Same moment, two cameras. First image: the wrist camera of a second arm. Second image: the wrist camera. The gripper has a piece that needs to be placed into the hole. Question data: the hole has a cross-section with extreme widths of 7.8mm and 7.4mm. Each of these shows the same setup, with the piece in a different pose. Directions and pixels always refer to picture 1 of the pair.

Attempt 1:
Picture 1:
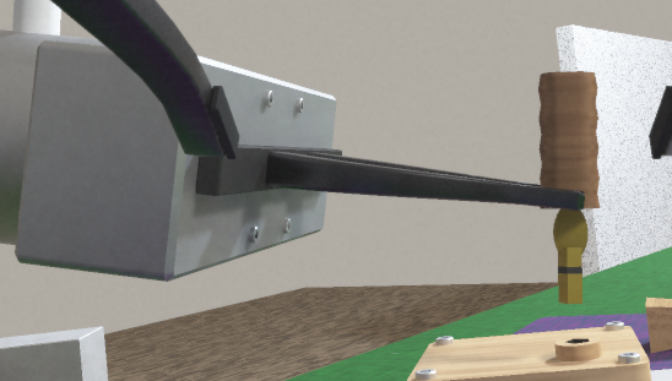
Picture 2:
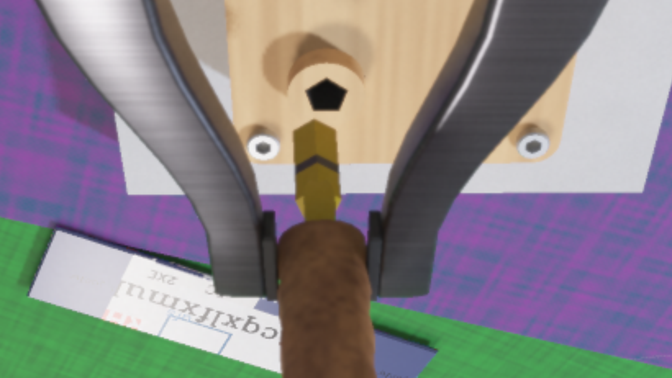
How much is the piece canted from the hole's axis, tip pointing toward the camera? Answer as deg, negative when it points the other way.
+2
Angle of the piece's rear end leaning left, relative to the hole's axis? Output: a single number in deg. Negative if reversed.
-5
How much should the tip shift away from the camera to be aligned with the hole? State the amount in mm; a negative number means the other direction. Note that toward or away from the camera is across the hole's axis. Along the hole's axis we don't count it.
+2
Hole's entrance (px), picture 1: (577, 341)
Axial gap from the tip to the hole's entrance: 12 mm

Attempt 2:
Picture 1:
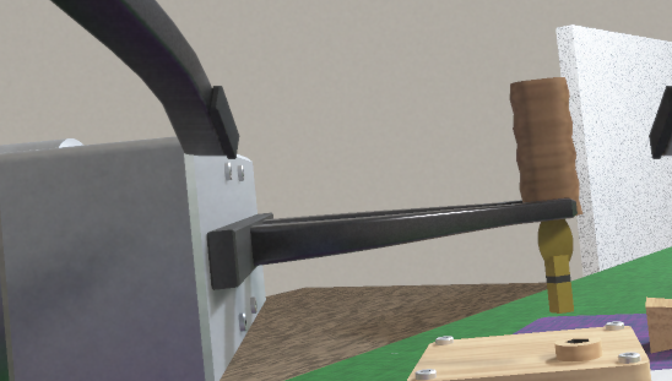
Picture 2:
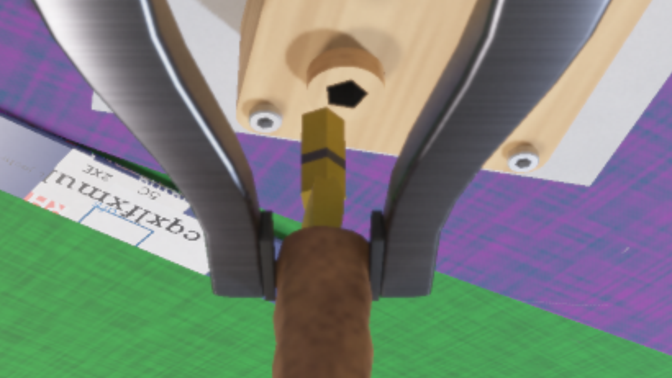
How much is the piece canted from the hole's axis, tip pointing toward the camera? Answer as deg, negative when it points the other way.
0
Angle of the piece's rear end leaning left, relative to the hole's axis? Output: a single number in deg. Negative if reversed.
0
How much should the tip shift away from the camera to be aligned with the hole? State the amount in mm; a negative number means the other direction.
+5
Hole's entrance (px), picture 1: (577, 341)
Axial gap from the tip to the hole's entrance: 10 mm

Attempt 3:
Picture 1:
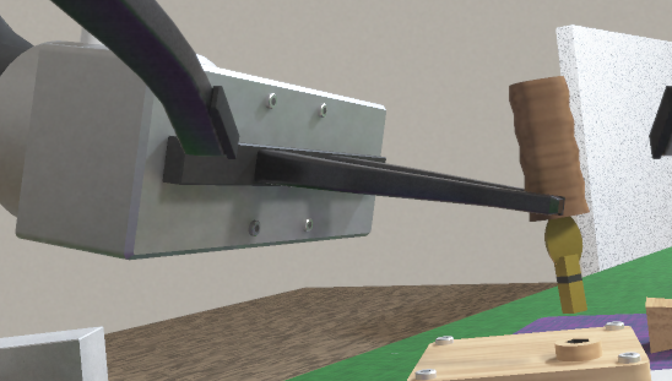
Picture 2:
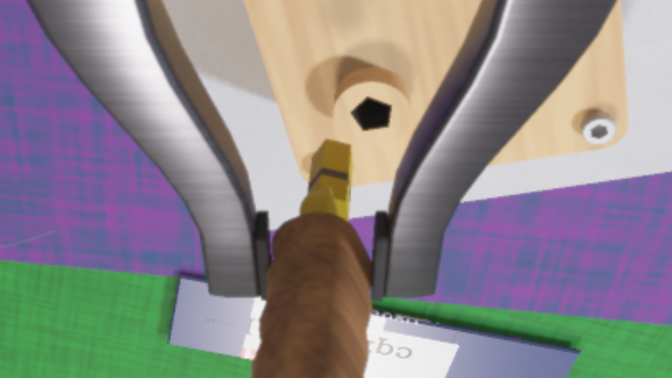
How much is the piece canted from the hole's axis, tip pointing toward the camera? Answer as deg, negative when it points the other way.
0
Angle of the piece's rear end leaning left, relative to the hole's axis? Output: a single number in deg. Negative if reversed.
+3
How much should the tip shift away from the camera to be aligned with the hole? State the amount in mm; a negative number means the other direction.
+7
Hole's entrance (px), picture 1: (577, 341)
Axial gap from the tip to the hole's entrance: 10 mm

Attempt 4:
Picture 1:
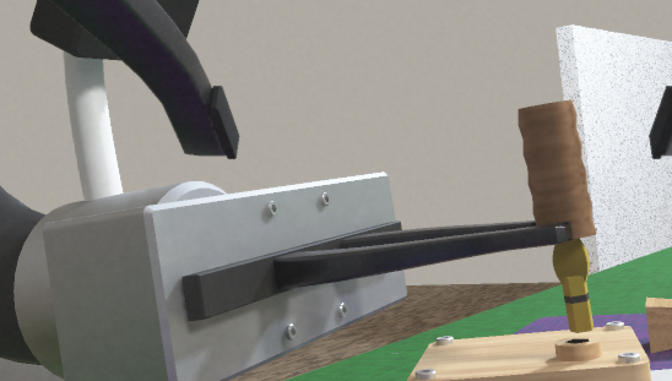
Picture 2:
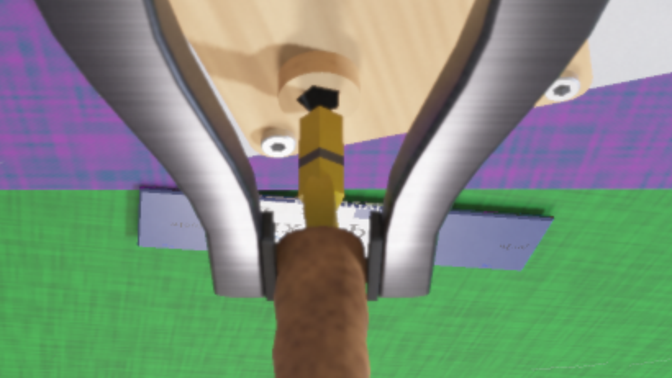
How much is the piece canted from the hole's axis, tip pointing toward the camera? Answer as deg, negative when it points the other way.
-1
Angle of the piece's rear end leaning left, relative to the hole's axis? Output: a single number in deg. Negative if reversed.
+3
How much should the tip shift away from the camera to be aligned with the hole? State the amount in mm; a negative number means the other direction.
0
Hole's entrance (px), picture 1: (577, 341)
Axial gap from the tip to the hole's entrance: 3 mm

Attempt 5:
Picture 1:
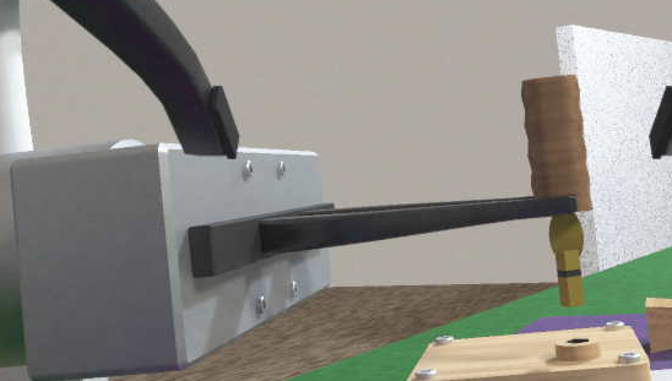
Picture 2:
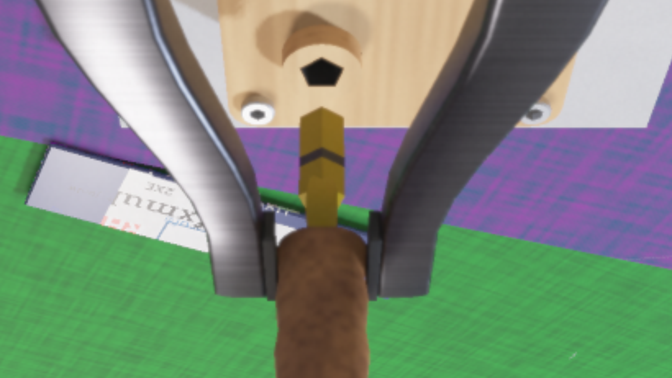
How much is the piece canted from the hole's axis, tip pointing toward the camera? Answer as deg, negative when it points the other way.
0
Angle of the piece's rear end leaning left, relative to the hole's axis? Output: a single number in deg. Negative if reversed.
0
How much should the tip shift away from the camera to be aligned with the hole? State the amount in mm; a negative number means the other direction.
0
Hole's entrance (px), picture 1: (577, 341)
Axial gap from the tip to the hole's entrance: 11 mm

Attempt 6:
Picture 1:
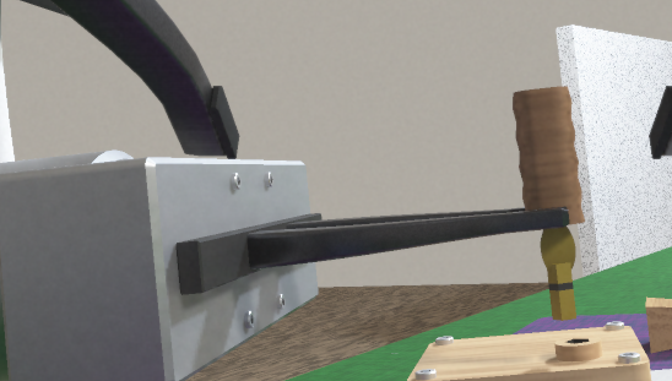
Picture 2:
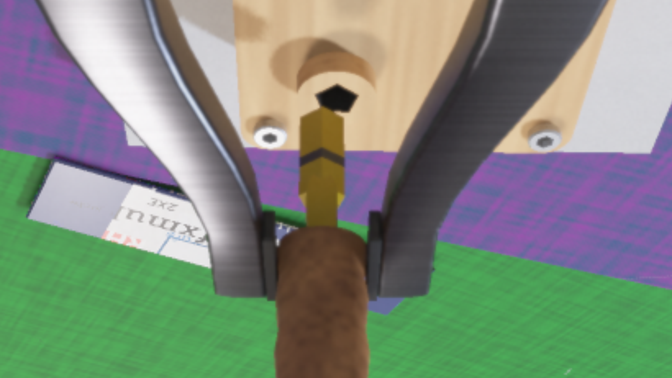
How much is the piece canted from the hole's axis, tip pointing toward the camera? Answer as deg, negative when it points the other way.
0
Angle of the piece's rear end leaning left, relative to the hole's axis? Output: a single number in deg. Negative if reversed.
0
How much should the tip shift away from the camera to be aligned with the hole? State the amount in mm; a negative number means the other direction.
+3
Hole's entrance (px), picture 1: (577, 341)
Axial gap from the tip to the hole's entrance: 7 mm
